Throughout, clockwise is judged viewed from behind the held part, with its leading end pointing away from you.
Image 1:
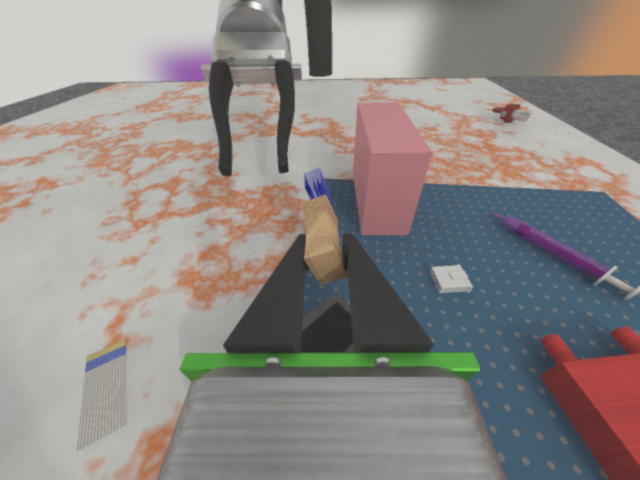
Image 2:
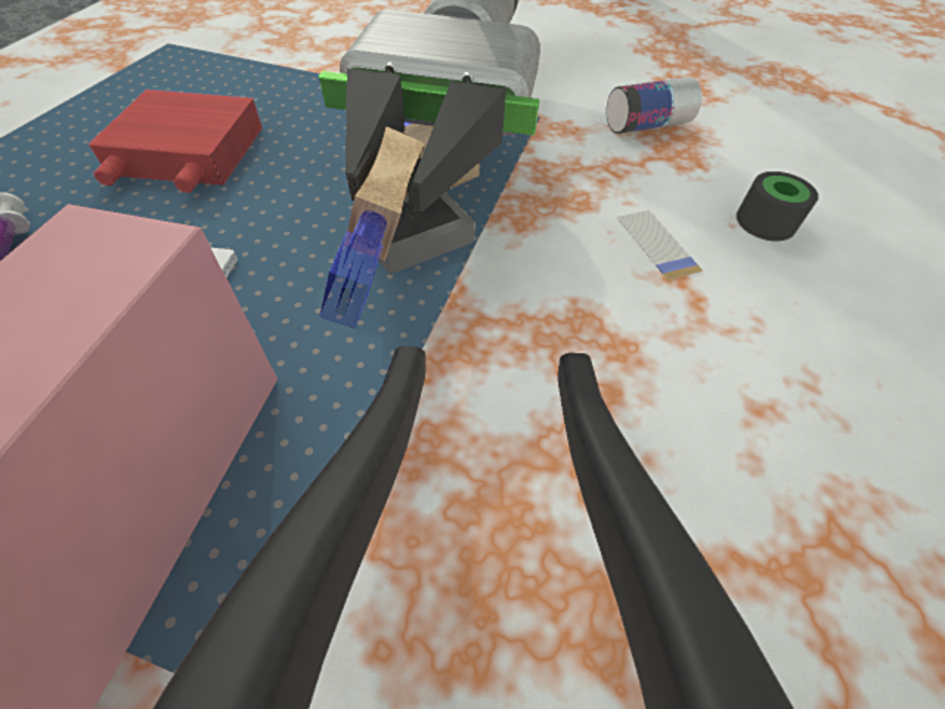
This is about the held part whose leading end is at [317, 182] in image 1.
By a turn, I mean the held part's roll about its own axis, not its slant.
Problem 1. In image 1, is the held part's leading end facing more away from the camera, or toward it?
away
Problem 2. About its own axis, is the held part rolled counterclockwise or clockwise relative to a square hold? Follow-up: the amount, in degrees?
19 degrees counterclockwise
